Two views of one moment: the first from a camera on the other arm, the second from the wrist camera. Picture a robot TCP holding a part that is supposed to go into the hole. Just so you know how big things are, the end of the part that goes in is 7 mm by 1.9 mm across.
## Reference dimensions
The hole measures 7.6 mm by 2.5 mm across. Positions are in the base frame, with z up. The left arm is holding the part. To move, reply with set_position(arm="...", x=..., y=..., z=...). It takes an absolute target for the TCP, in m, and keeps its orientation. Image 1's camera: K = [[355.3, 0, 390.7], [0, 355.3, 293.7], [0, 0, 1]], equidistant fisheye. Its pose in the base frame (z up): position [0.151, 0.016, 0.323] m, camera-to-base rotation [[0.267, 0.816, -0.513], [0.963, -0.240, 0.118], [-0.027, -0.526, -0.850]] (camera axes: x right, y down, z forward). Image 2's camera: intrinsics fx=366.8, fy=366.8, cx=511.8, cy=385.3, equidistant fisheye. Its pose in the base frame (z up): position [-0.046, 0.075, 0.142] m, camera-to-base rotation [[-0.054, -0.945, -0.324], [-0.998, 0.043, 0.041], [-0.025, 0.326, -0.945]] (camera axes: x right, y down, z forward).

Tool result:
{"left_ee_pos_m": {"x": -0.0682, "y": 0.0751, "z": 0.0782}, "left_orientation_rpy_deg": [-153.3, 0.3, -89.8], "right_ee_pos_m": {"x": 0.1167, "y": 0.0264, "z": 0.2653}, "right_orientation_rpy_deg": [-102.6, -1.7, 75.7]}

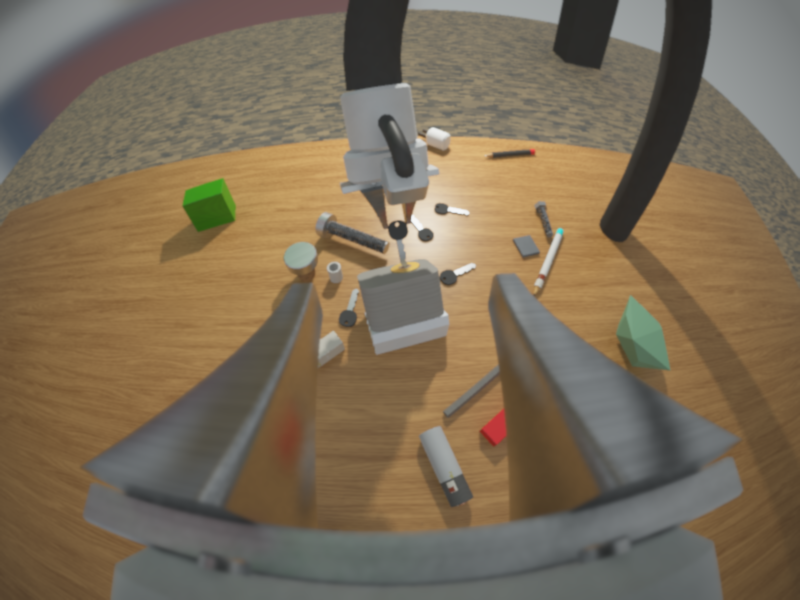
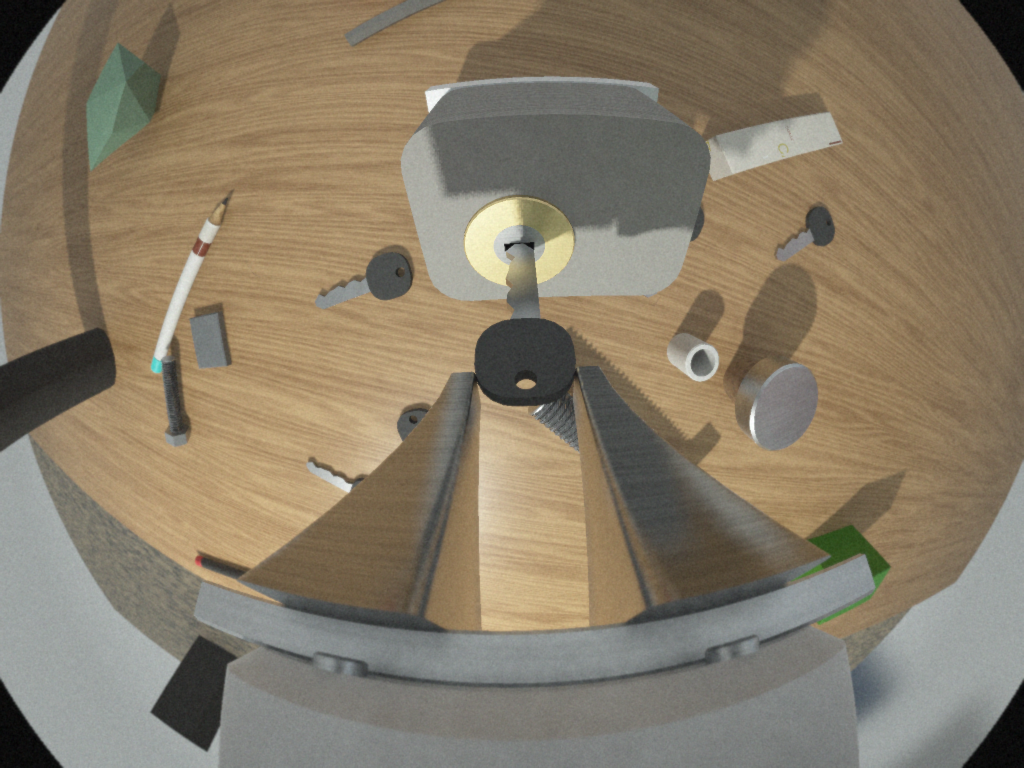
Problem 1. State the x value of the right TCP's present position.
0.1167
